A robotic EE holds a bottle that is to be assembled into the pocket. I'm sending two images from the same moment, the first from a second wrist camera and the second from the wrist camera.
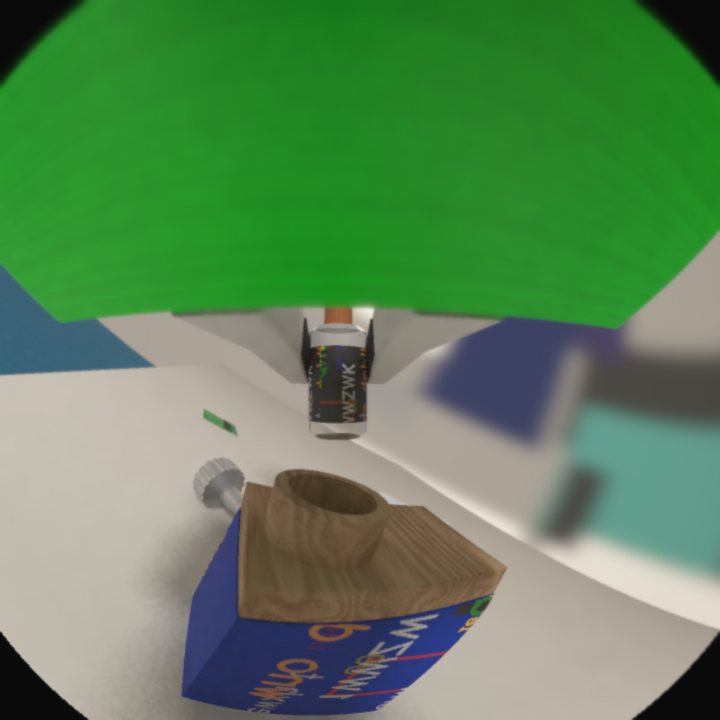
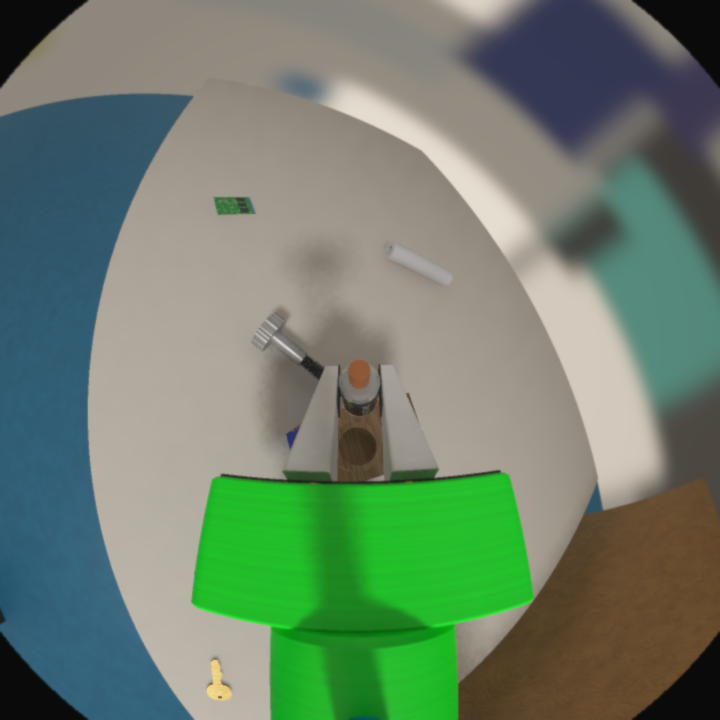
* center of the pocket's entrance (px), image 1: (333, 492)
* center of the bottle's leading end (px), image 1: (337, 436)
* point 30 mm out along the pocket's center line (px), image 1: (364, 389)
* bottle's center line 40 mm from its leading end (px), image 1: (338, 326)
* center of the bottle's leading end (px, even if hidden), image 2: (359, 402)
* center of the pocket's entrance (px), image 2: (358, 446)
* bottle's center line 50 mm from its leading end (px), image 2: (359, 370)
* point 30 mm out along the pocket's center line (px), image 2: (373, 440)
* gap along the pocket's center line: 0.0112 m
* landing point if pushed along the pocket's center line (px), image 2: (355, 406)
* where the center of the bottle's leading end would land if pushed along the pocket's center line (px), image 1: (329, 464)

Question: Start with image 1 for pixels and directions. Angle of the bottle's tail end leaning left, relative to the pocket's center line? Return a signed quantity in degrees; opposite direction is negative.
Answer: 16

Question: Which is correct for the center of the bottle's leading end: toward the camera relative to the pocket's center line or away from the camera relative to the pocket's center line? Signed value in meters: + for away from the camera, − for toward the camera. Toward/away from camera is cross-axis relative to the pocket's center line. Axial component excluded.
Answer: 0.0266

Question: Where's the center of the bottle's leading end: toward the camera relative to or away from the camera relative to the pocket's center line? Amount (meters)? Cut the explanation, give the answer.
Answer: away, 0.0266 m
